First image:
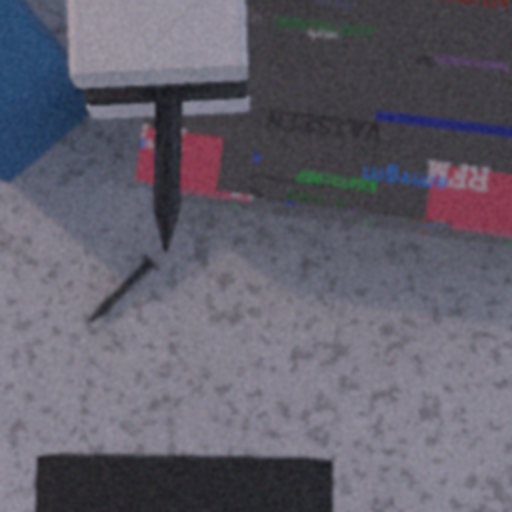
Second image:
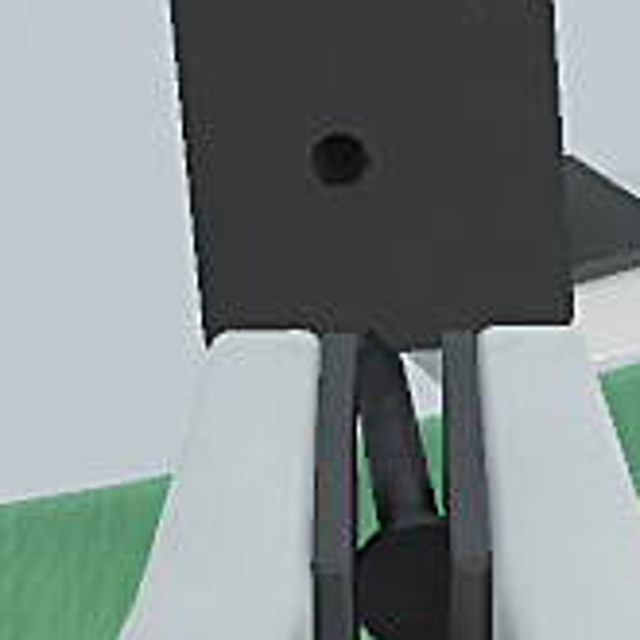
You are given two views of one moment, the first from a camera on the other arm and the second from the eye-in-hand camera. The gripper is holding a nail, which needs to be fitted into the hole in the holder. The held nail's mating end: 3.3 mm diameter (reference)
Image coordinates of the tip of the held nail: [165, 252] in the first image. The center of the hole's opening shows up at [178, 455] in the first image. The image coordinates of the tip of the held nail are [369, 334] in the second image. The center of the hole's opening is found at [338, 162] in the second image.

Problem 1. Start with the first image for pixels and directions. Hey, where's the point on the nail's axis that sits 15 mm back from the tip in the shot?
[168, 125]
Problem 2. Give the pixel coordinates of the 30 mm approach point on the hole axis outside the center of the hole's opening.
[182, 203]
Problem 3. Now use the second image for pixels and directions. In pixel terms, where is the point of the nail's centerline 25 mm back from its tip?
[413, 540]
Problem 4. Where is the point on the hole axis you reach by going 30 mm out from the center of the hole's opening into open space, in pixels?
[329, 355]
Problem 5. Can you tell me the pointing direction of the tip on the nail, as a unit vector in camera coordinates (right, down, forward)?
[-0.11, -0.20, 0.97]
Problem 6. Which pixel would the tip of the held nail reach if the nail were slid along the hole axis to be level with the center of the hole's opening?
[371, 184]
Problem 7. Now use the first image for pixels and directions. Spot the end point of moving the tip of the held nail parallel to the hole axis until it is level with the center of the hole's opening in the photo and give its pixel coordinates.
[162, 455]
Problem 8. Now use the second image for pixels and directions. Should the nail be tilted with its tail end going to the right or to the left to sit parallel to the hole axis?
Left
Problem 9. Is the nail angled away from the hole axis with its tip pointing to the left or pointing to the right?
Left
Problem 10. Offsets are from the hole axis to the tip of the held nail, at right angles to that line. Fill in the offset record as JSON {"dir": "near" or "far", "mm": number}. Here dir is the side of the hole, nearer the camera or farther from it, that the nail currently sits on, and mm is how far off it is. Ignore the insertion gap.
{"dir": "far", "mm": 1.6}
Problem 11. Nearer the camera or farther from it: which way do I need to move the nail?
Nearer the camera.
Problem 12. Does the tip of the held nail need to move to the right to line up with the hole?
No
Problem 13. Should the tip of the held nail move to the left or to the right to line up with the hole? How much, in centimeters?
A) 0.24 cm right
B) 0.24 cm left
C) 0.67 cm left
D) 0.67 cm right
B
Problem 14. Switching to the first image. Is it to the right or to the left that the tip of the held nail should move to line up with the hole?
Right
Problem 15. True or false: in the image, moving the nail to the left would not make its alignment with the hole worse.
False
